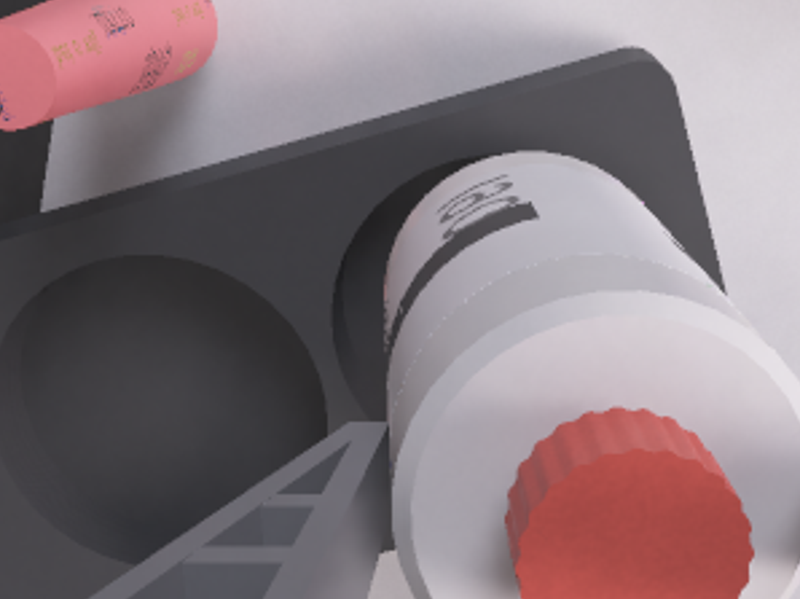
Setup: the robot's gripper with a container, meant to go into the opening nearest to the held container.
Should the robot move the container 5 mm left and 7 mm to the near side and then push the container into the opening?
Not yet. That move goes the wrong way. Tilt the container's back end 5° left, pivoting on its leading end. Move the container 5 mm left and 7 mm to the far side. Then slide it straight in.
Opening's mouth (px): (501, 324)
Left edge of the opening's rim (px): (331, 324)
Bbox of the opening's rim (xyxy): [332, 155, 668, 479]
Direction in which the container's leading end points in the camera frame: [-0.14, -0.34, 0.93]
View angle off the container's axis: 16°
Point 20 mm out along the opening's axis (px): (500, 359)
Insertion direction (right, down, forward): [-0.04, -0.34, 0.94]
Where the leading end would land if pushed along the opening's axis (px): (528, 285)
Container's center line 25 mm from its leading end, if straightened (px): (530, 337)
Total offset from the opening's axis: 8 mm
